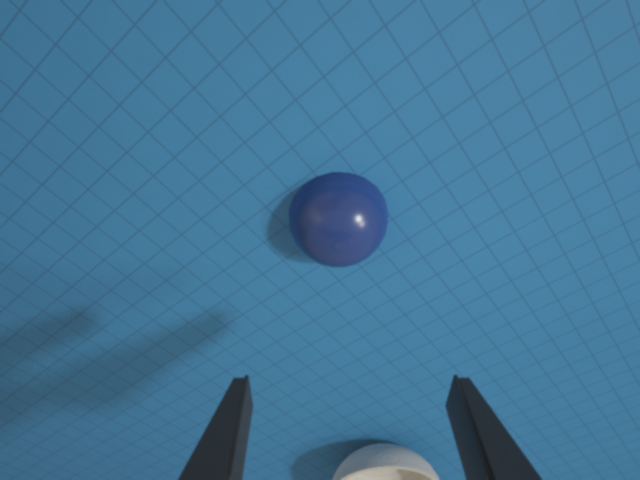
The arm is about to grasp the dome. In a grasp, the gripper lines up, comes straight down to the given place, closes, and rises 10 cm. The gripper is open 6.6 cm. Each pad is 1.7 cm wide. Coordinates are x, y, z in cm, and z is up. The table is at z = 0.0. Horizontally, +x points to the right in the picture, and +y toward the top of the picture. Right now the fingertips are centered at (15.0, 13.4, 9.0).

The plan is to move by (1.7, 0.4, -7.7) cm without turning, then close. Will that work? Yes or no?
No
